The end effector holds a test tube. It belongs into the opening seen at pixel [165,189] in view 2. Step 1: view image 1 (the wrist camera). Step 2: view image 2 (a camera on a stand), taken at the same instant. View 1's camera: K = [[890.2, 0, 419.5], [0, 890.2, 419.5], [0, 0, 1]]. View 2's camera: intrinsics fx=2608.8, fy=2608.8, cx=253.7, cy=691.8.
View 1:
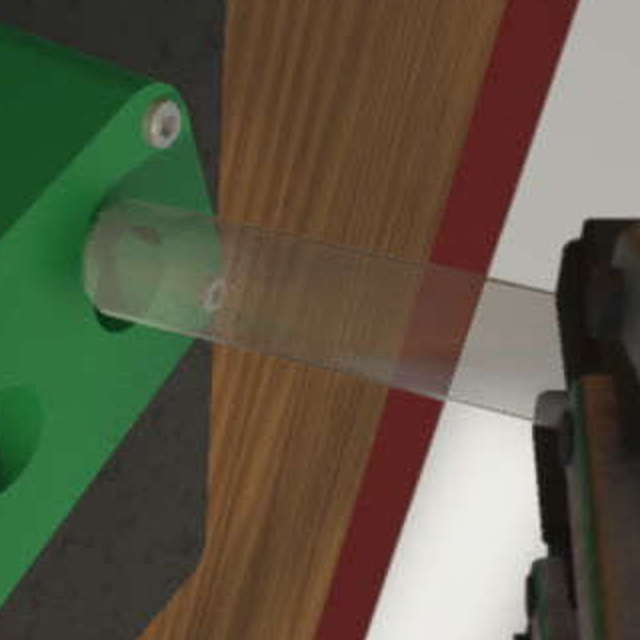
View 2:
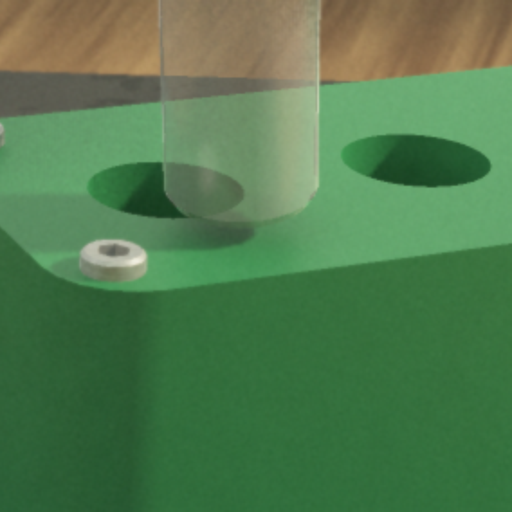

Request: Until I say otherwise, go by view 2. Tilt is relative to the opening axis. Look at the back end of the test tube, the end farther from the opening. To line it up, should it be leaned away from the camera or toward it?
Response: Away
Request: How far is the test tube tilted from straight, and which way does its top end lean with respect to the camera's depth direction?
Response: 8 degrees, top end toward the camera
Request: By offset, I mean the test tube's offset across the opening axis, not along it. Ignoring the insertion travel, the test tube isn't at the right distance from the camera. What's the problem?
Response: It's too close to the camera.
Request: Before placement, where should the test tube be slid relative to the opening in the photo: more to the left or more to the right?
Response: It should be slid more to the left.
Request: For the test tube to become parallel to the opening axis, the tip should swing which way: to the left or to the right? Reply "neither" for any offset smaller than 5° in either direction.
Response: neither
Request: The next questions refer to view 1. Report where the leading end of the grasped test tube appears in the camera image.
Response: (114, 256)
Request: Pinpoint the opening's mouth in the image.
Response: (131, 280)
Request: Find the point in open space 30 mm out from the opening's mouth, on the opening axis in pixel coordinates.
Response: (341, 368)
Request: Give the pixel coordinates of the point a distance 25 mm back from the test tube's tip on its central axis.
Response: (314, 303)
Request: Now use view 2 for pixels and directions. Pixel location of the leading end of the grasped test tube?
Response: (241, 194)
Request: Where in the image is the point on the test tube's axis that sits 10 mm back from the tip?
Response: (239, 90)
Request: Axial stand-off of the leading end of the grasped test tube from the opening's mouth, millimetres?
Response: 2.5 mm
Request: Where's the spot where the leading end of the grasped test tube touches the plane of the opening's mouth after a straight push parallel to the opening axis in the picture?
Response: (239, 221)
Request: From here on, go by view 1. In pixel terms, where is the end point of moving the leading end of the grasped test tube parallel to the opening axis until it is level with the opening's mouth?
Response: (96, 248)
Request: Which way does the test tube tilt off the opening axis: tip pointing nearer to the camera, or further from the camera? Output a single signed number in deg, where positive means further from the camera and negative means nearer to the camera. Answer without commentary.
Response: 1
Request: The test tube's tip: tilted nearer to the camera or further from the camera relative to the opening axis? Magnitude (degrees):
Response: 1° further
